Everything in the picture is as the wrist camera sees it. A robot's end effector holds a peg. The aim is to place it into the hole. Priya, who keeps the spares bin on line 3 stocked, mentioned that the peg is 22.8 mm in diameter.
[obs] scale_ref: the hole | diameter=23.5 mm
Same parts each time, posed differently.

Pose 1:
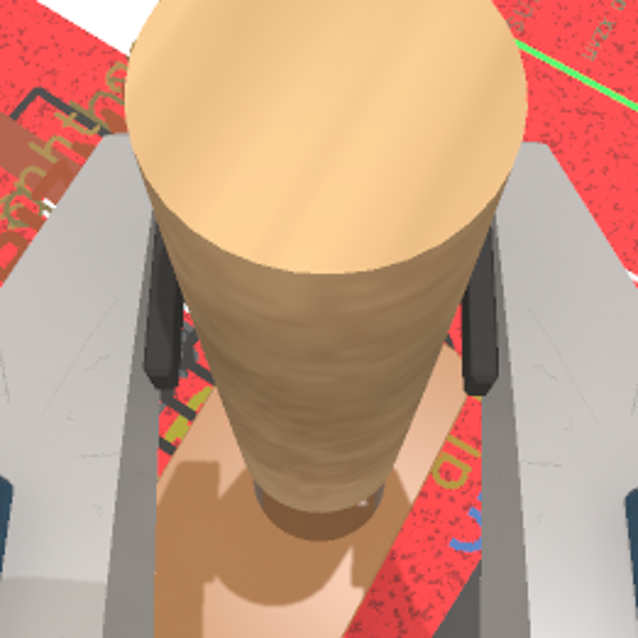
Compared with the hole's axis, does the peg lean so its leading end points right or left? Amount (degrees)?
0.0 deg
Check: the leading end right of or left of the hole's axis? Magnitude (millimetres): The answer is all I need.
0.0 mm
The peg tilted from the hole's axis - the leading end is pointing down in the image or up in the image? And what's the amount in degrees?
0.0 deg
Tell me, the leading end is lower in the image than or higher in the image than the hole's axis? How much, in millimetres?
0.0 mm
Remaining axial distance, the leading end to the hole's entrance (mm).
Unclear from nearly end-on: probably 23 to 43 mm. A side view would settle it.

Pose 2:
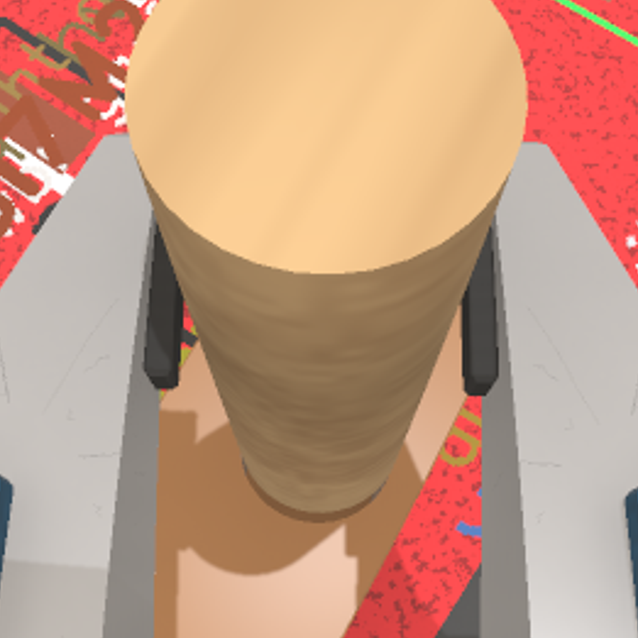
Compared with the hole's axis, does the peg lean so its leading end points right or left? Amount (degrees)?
Right, 2.1 deg
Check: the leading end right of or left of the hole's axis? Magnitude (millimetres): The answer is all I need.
Left, 0.1 mm
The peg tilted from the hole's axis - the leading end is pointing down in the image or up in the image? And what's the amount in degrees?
Down, 0.6 deg
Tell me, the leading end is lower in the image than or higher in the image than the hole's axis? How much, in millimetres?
Lower, 0.1 mm
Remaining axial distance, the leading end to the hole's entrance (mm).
Unclear from nearly end-on: probably 0 to 15 mm. A side view would settle it.

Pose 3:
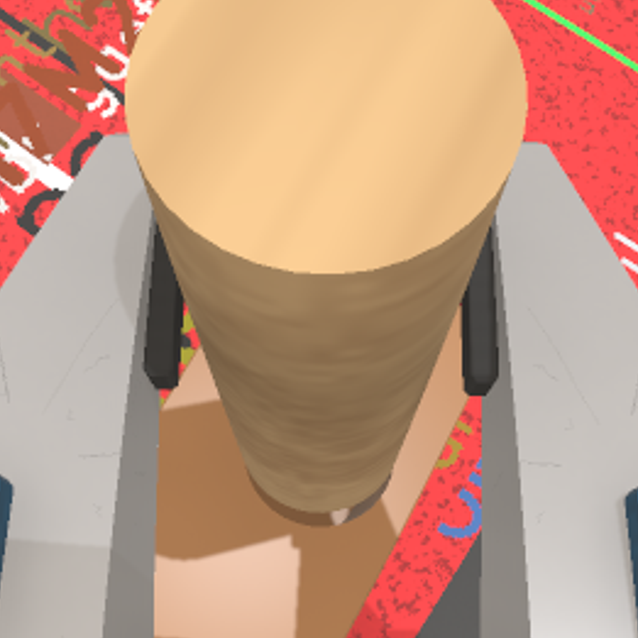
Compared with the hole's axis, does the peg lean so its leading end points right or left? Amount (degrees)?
Right, 7.2 deg
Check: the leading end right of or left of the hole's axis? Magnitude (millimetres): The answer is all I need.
Left, 1.8 mm
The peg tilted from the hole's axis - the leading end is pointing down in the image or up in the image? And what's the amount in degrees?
Down, 1.7 deg
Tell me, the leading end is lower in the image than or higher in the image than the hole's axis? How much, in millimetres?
Higher, 0.5 mm
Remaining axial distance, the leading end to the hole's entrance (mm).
Unclear from nearly end-on: probably 0 to 17 mm. A side view would settle it.

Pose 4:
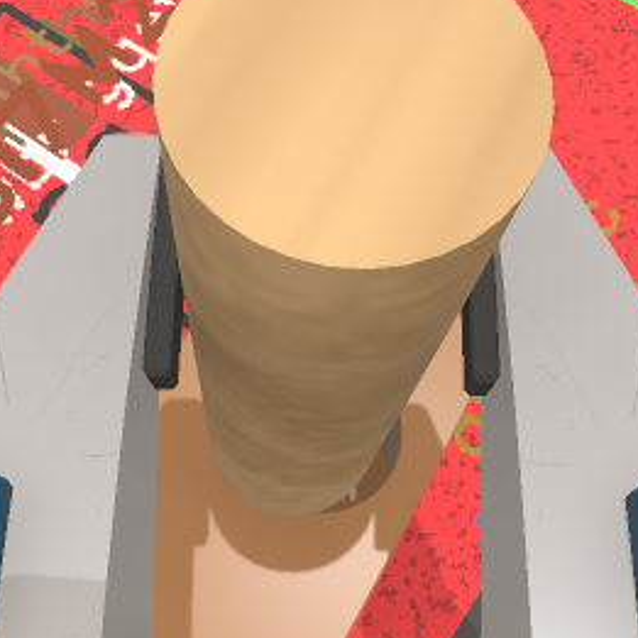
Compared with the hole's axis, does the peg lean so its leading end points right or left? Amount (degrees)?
Left, 3.3 deg
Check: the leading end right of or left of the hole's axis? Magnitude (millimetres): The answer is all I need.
Left, 4.1 mm
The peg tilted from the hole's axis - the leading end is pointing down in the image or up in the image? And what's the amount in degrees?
Down, 0.5 deg
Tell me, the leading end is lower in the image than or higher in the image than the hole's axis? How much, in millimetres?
Lower, 1.2 mm
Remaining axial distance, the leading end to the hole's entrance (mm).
Unclear from nearly end-on: probably 0 to 6 mm. A side view would settle it.

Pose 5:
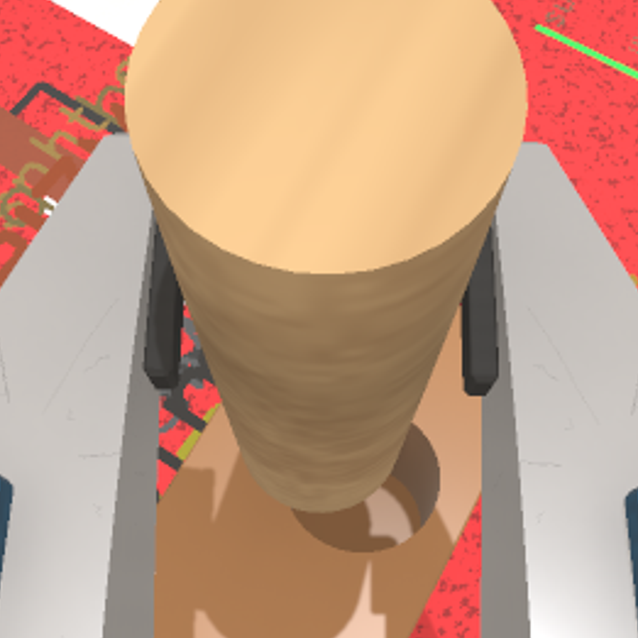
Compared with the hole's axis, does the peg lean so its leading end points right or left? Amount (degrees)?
Left, 0.7 deg
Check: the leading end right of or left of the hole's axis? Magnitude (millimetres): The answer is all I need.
Left, 6.5 mm
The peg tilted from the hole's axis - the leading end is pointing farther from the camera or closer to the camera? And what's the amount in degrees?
Farther, 6.1 deg
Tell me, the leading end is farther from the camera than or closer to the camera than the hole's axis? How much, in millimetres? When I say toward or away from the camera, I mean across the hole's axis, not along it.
Farther, 3.3 mm
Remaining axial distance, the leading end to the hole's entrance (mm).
10.2 mm

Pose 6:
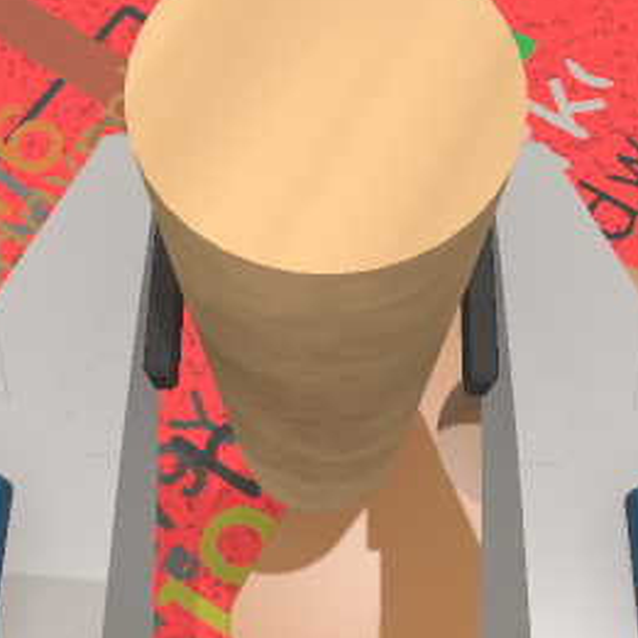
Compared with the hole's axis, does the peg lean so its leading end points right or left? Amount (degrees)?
0.0 deg
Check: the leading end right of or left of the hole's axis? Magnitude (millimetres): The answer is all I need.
Left, 28.6 mm
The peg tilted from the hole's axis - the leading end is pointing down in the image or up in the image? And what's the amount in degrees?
0.0 deg
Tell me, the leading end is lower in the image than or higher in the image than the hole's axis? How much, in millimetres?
0.0 mm
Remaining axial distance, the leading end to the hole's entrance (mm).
2.7 mm
